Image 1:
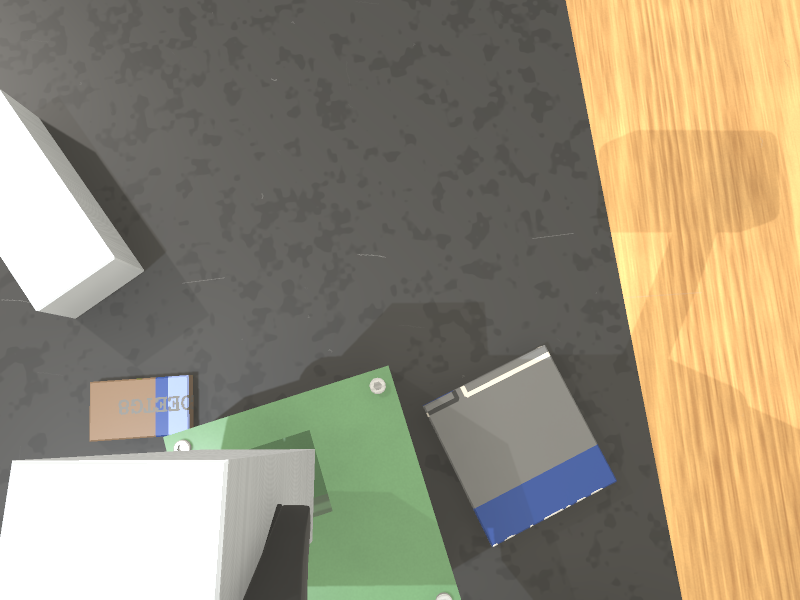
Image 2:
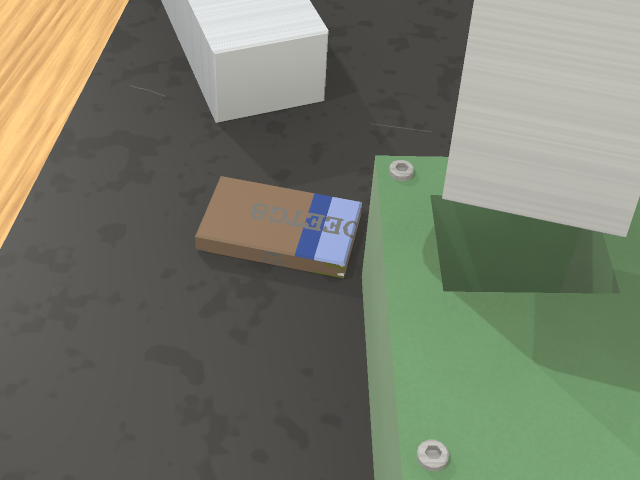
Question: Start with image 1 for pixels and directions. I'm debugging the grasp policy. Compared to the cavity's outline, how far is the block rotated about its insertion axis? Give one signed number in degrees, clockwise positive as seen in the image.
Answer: 17°
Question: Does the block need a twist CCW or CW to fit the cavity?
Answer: It needs a 17° twist CCW.
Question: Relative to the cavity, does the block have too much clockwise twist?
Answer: Yes.
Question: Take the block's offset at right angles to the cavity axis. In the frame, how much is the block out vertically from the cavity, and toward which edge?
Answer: 1 mm, toward the top edge
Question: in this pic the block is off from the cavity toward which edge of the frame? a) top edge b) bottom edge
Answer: a
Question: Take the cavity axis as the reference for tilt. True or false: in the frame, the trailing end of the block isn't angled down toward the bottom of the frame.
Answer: True
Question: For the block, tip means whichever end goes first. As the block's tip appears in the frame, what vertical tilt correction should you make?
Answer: Tip tilted up
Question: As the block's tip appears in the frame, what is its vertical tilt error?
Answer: Tip tilted down
